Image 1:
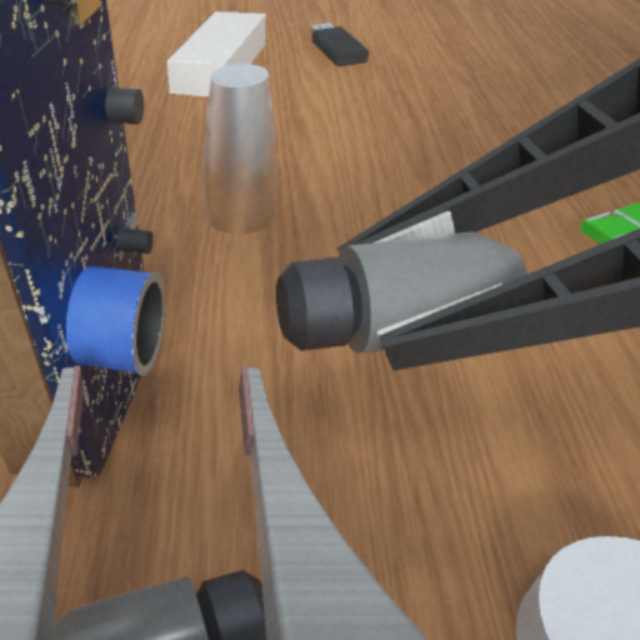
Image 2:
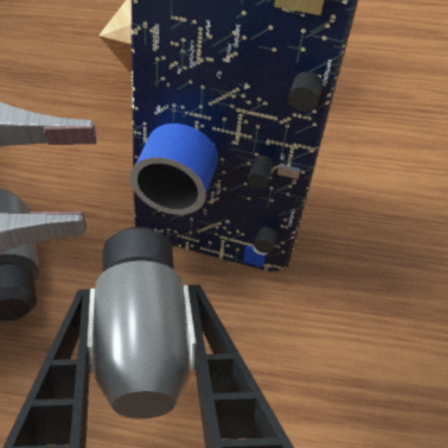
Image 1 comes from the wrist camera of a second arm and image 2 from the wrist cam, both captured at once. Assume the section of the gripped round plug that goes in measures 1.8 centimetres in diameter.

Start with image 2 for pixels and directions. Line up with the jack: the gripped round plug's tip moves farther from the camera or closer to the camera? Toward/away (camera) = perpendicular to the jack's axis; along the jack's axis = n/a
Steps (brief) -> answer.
Image 2: tip at (137,242), jack at (167,186)
Image 1: tip at (282,308), jack at (150,323)
Let g be the gap along the axis, d the offset away from image 2's camera, and s the offset to the right in image 2
s ≈ -1.5 mm
In image 2 it looks 16.2 mm out along the axis: 0.76 g + 0.65 d = 16.2
In image 1 it looks -6.7 mm across the axis (down is positive): 0.86 d - 0.51 s = -6.7
Solving: g = 28.7 mm, d = -8.7 mm
Answer: farther

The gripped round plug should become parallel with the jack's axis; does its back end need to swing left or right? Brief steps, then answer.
Tip at (137,242)
30 mm back along its center line: (141,343)
If it were straight, that would be at (95,336)
The difference has a component of 44.5 px right
At about 4.24 px/mm, that's 44.5 / 4.24 = 10.5 mm
Its back end leans asin(10.5 / 30) = 20° that way, so its tip points left
Answer: left
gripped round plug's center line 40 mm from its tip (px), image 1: (479,285)
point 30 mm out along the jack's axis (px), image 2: (133,265)
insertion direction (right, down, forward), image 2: [0.34, -0.74, 0.57]
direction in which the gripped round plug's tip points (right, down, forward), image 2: [-0.02, -0.79, 0.61]
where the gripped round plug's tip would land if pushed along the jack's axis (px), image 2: (170,166)
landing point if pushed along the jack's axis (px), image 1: (146,291)
